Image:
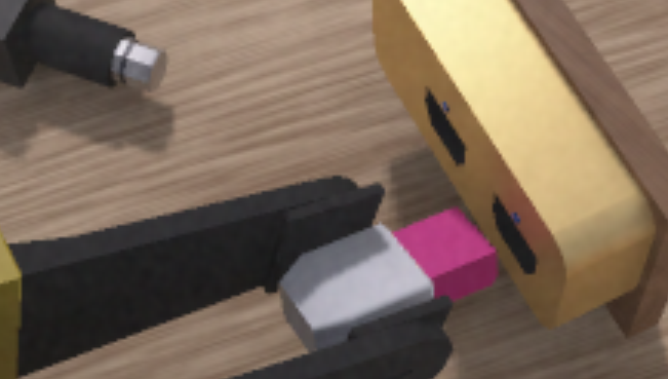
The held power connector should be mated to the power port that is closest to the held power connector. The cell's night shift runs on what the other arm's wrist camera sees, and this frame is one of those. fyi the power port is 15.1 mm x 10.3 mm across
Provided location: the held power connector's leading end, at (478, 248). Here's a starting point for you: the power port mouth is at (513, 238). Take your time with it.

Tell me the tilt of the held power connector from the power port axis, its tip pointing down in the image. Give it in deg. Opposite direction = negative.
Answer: 3
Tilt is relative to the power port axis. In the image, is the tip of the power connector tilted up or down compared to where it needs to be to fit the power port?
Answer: down
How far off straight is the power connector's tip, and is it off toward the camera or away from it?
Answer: 5°, away from the camera
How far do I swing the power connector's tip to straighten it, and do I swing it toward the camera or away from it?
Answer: 5°, toward the camera
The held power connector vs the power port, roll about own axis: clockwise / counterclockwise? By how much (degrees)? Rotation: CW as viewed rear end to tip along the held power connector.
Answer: Counterclockwise, 21 deg
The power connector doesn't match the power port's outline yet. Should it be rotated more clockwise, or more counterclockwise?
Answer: It should be rotated more clockwise.
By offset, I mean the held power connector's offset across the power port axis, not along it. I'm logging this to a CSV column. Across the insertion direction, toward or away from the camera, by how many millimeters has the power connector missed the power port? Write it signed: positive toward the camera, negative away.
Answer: -4
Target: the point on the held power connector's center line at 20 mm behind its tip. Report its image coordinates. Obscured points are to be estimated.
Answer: (380, 289)
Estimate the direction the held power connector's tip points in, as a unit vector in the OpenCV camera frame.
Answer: [0.89, -0.37, 0.26]
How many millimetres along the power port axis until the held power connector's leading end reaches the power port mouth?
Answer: 5 mm
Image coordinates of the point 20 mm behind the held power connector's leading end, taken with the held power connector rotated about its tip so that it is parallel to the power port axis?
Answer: (380, 294)
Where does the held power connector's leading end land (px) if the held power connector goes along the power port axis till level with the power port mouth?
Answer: (504, 236)
